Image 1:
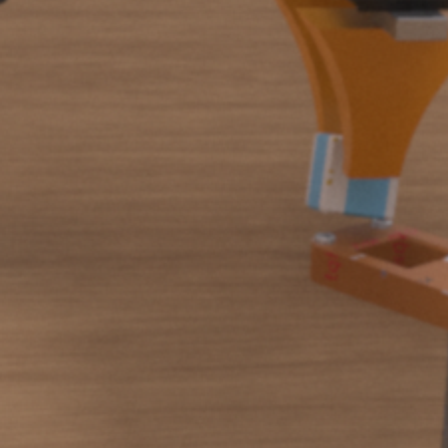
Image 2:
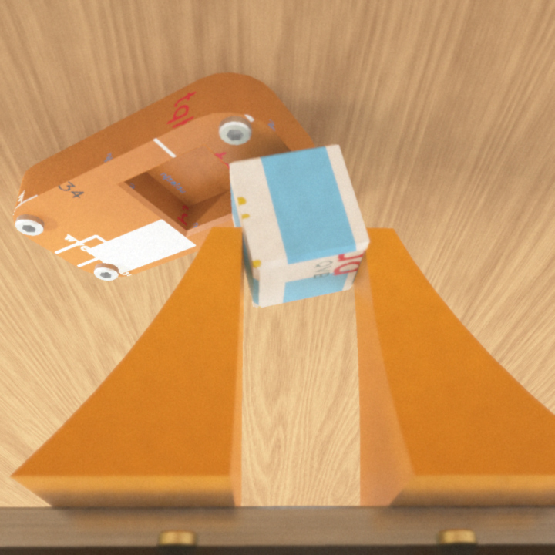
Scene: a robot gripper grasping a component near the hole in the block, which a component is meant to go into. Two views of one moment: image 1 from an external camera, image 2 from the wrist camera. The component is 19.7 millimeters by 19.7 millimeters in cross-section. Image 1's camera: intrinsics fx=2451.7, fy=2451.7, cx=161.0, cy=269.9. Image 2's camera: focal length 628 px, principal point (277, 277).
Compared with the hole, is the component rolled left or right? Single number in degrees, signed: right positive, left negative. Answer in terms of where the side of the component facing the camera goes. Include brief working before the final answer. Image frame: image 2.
Across its leading end, its midline runs from (234, 188) to (326, 171)
Matched to the hole, that would run from (242, 199) to (321, 158)
So it's rolled about 33° right
Answer: +33
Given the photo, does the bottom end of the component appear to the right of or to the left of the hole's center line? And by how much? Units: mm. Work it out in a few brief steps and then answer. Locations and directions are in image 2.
Leading end at (281, 179), hole at (194, 195)
Gap along the axis ≈ 5.0 mm
Pushed straight in, it lands at (280, 159)
Its miss has a component of 85.3 px right
Scale that way ≈ 4.99 px/mm
Offset = 85.3 / 4.99 = 17.1 mm
Answer: right, 17.1 mm
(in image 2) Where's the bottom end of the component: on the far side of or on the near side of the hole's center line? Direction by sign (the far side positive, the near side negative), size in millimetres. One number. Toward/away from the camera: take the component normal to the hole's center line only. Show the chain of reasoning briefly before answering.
Image 2: leading end at (281, 179), hole at (194, 195)
Image 1: leading end at (348, 214), hole at (404, 250)
Let g be the gap along the axis, d the offset away from image 2's camera, and s the offset to the right in image 2
s ≈ 17.1 mm
In image 2 it looks -4.4 mm out along the axis: 0.79 g + 0.61 d - 0.05 s = -4.4
In image 1 it looks -16.0 mm across the axis (right is positive): 0.97 d - 0.25 s = -16.0
Solving: g = 4.8 mm, d = -12.1 mm
Answer: -12.1
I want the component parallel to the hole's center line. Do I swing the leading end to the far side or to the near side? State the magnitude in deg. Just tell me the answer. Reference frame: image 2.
far side, 8 degrees
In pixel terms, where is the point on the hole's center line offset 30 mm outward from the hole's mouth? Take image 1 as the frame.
(411, 143)
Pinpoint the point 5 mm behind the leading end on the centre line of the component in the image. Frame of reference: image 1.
(350, 196)
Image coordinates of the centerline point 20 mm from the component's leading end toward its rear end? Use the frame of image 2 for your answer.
(306, 274)
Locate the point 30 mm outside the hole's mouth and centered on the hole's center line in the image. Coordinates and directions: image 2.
(184, 324)
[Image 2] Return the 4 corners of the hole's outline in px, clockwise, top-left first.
(122, 185), (203, 148), (262, 204), (186, 234)
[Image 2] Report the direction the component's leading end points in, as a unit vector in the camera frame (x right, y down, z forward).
[-0.23, -0.90, 0.37]
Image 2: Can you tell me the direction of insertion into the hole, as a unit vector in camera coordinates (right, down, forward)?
[-0.01, -0.86, 0.51]
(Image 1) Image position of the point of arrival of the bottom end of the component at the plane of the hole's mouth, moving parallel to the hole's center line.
(347, 231)
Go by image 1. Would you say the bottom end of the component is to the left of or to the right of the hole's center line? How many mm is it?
left, 15.8 mm
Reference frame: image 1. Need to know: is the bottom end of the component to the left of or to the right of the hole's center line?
left
